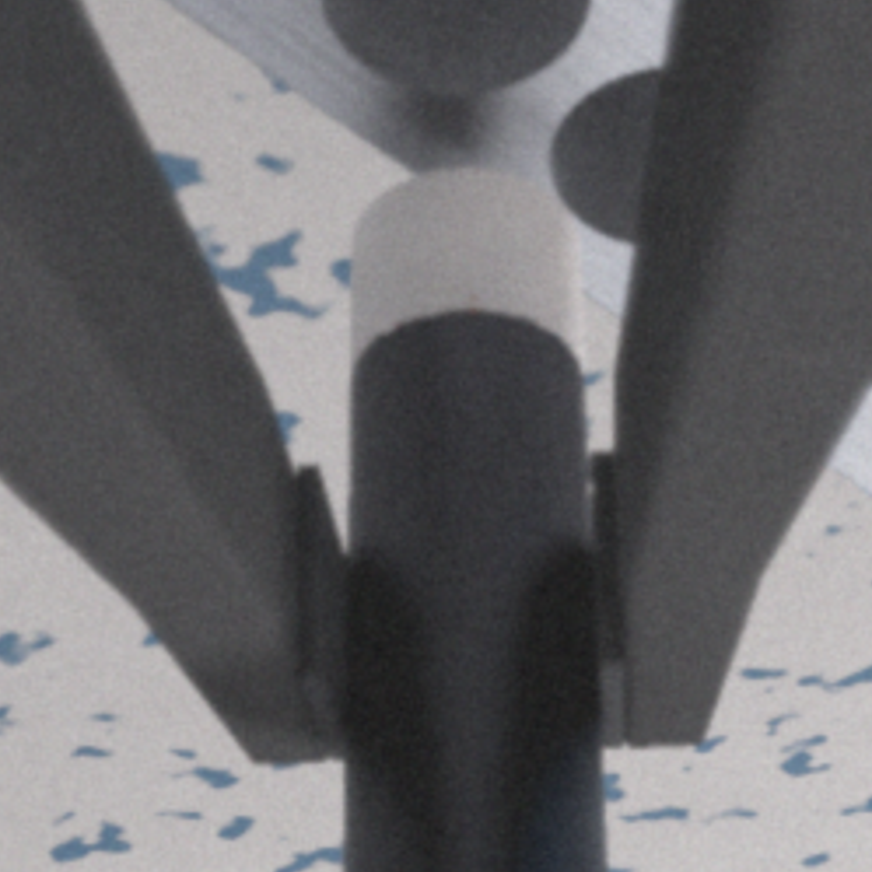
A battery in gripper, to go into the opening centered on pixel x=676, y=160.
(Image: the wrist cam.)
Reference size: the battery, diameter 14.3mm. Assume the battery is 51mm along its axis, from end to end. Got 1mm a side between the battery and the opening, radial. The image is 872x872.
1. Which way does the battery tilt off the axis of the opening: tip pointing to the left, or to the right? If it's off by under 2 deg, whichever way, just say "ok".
ok

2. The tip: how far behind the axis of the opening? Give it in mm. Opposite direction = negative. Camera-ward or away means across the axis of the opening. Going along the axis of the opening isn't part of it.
1

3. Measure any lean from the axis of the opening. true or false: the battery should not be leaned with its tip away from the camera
false

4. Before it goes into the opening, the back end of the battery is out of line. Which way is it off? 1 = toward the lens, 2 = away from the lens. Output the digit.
2

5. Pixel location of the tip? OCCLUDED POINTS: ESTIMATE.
(465, 243)

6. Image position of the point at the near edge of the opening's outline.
(677, 64)

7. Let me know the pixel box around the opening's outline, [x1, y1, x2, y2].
[549, 65, 803, 249]

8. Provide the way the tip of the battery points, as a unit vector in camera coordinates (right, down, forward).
[-0.03, -0.81, 0.58]

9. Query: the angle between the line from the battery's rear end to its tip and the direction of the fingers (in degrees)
73 deg

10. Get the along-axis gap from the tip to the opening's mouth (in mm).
5 mm

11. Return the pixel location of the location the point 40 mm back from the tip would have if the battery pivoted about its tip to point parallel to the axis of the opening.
(464, 774)

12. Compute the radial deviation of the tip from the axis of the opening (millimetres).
14 mm
